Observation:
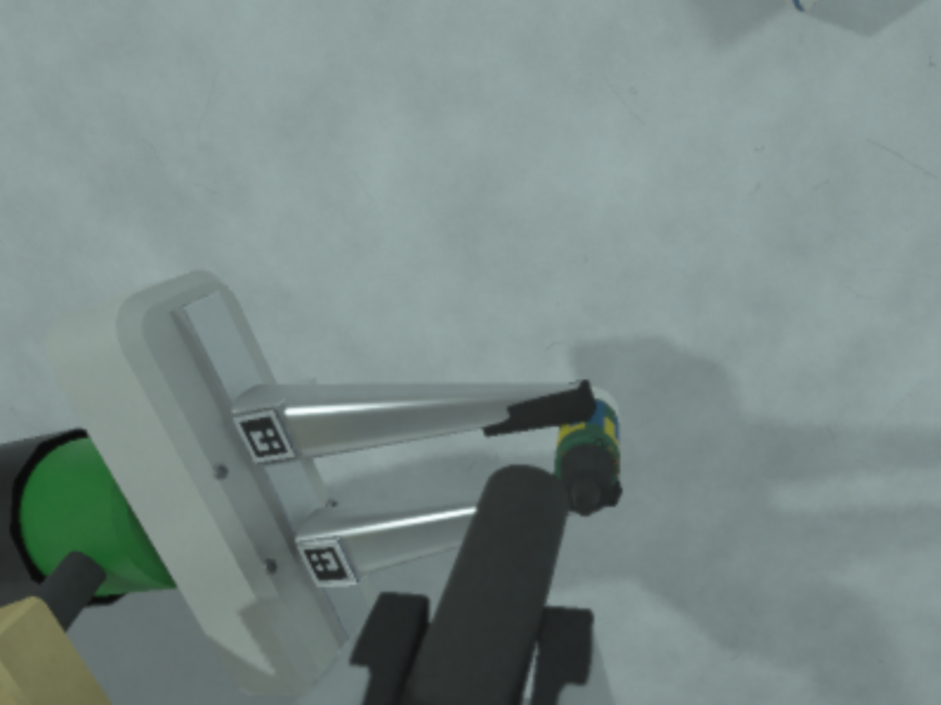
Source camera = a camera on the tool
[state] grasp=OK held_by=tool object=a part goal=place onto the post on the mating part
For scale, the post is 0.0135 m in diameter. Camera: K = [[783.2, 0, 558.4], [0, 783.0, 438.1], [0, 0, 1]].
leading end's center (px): [526, 498]
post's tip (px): [585, 509]
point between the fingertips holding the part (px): [485, 619]
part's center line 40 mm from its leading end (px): [478, 651]
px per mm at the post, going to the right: 4.4
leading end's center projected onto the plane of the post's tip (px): [532, 470]
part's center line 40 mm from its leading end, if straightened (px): [504, 615]
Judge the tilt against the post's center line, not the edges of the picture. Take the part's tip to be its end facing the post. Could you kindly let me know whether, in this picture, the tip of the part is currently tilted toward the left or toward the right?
The tip is tilted toward the right.
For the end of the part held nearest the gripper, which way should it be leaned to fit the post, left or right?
right
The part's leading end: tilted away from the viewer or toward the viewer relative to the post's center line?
toward
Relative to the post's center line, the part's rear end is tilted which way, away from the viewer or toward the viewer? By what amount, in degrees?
away, 13 degrees
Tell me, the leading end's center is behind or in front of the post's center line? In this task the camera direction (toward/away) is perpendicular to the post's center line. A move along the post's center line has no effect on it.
in front
